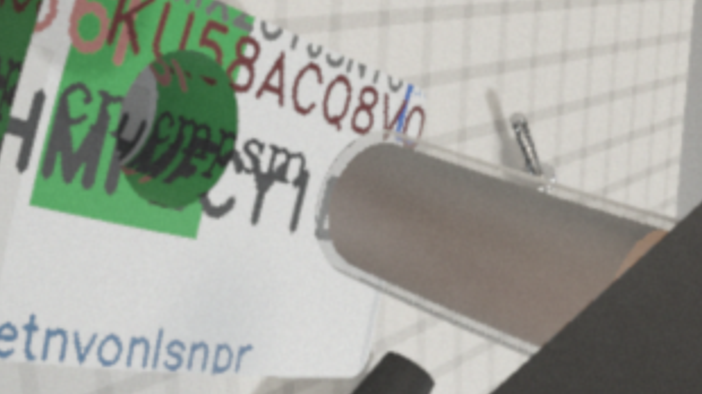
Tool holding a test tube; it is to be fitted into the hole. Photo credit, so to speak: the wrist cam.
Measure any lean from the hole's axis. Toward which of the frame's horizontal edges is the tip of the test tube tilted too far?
Toward the top edge

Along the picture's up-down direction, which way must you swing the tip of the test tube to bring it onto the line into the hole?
Downward

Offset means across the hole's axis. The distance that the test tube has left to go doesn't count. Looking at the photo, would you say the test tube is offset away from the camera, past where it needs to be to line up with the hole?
Yes

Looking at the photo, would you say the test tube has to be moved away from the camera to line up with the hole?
No

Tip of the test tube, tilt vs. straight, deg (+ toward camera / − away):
-4°

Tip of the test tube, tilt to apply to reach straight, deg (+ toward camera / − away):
4°

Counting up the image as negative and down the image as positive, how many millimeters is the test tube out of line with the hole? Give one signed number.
+1.8 mm
